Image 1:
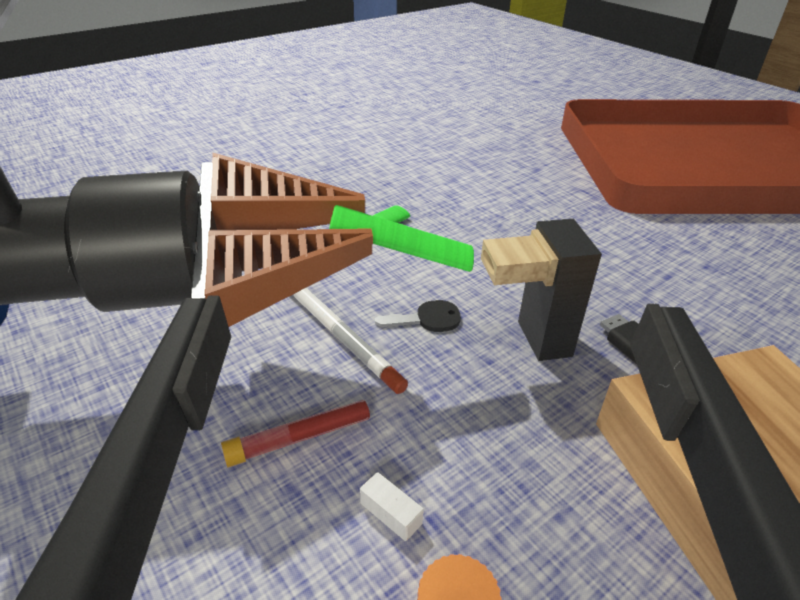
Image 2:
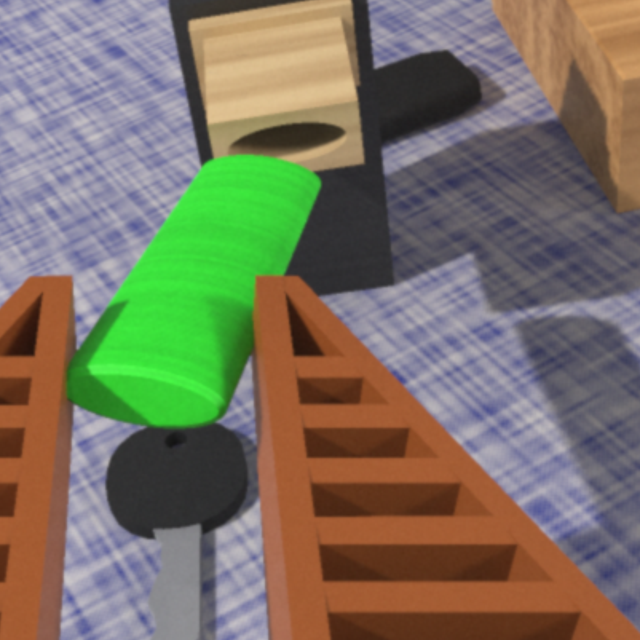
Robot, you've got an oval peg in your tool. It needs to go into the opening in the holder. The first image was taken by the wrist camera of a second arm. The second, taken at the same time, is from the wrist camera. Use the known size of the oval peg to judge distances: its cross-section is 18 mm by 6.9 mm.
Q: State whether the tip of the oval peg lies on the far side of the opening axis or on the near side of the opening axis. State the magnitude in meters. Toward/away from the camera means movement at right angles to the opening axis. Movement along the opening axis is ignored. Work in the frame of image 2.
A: far side, 0.0004 m
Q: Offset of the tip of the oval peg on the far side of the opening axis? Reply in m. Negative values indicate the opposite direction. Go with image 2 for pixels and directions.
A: 0.0004
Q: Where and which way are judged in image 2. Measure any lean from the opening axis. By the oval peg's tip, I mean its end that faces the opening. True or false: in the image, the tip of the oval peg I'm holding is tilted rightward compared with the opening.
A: True
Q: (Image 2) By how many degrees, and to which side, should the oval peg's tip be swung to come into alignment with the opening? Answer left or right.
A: 12 degrees, left
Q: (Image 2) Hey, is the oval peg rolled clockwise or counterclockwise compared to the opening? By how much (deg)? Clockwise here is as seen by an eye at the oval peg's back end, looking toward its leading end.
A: clockwise, 11 deg
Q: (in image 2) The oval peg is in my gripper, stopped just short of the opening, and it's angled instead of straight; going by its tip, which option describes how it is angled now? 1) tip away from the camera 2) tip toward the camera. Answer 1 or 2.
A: 1
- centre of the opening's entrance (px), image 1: [488, 262]
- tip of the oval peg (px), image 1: [472, 258]
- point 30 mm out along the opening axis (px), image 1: [427, 267]
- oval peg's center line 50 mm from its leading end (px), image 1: [373, 229]
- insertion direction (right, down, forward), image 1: [0.98, -0.10, 0.15]
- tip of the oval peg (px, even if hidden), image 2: [261, 176]
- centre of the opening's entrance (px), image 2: [286, 144]
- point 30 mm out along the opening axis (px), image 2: [302, 268]
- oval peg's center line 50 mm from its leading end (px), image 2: [184, 316]
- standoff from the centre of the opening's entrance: 0.0070 m
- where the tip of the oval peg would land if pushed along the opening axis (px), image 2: [258, 149]
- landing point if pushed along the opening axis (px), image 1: [485, 257]
